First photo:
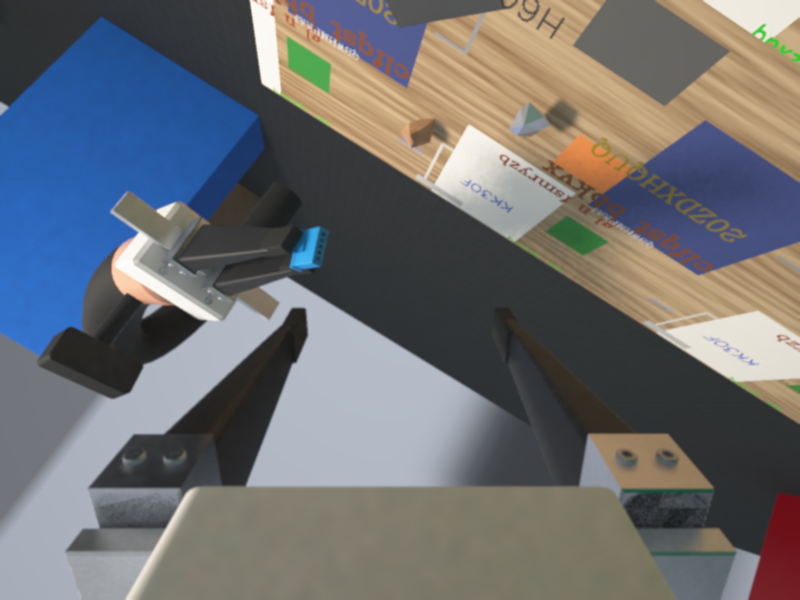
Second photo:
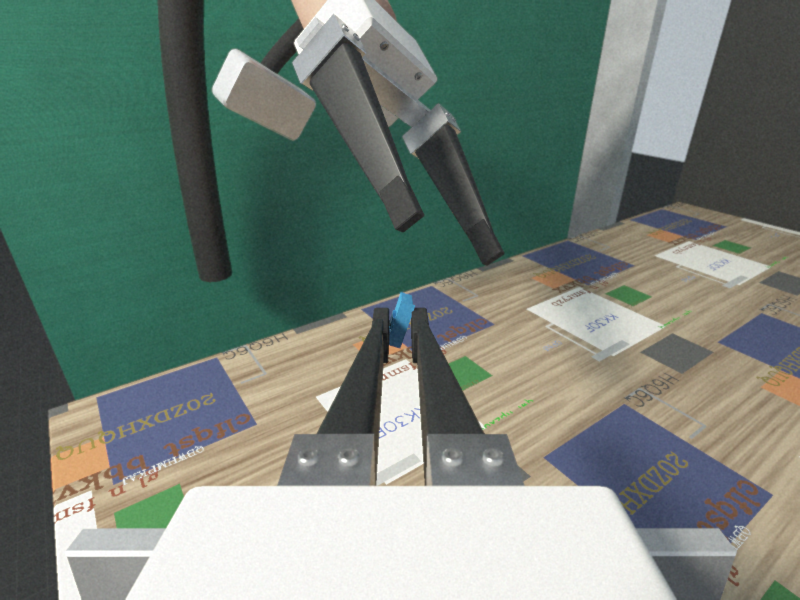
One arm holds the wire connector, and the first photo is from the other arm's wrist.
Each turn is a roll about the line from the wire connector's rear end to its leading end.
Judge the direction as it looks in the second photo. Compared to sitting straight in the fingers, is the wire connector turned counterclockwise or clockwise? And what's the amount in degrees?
clockwise, 18°
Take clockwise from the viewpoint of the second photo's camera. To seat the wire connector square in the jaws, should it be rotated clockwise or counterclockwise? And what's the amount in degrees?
counterclockwise, 18°
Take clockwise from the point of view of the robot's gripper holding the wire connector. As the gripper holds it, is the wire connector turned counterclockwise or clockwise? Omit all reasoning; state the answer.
clockwise
